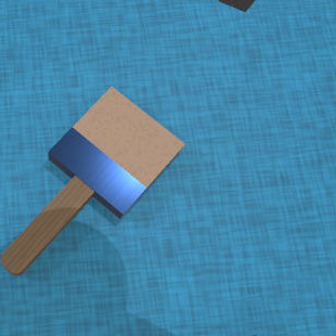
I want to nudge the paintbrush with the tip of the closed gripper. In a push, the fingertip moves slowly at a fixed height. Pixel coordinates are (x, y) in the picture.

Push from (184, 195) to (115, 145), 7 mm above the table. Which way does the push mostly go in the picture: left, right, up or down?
left

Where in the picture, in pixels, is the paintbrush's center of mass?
(95, 173)

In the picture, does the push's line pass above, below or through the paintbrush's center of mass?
Above it

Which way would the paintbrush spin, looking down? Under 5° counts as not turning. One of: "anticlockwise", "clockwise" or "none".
anticlockwise
